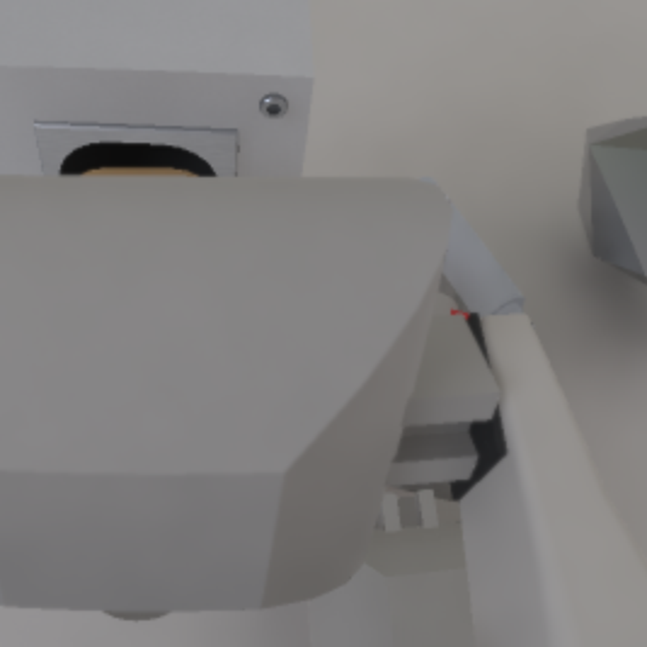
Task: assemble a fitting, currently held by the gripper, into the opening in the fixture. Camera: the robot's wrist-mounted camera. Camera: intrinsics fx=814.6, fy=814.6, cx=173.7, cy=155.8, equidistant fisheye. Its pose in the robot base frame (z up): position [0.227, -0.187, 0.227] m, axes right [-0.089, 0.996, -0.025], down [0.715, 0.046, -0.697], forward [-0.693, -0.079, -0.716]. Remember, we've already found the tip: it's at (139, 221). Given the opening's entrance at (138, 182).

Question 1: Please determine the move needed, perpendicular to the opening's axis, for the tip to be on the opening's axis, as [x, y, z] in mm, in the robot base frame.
[0.0, -2.6, -9.9]
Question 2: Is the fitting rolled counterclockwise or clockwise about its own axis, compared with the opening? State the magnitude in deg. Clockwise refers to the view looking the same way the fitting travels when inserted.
clockwise, 2°
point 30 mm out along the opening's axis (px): (113, 339)
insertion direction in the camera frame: [0.09, -0.72, 0.69]
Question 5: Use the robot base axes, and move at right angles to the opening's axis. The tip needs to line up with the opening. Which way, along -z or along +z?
-z
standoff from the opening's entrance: 16 mm
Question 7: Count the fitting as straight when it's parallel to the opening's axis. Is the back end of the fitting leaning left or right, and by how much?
Right, 3°
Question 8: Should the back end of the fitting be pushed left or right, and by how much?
Left, 3°
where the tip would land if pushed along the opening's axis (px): (151, 140)
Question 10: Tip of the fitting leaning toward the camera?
No
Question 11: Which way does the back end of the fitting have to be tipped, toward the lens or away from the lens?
Away from the lens
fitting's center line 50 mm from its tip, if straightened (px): (87, 572)
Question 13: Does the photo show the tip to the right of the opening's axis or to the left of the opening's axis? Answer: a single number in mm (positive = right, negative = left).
1
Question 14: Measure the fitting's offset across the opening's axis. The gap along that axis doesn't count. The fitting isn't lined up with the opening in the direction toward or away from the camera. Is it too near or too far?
Too near
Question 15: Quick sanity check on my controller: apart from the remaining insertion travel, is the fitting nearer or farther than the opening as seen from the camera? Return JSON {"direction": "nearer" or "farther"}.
{"direction": "nearer"}
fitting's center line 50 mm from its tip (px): (131, 501)
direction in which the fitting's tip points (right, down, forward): [-0.02, -0.45, 0.89]
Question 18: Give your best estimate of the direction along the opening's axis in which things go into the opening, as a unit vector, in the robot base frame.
[-1.00, 0.00, 0.00]
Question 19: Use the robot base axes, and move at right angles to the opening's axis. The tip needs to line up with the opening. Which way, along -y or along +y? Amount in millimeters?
-y, 3 mm
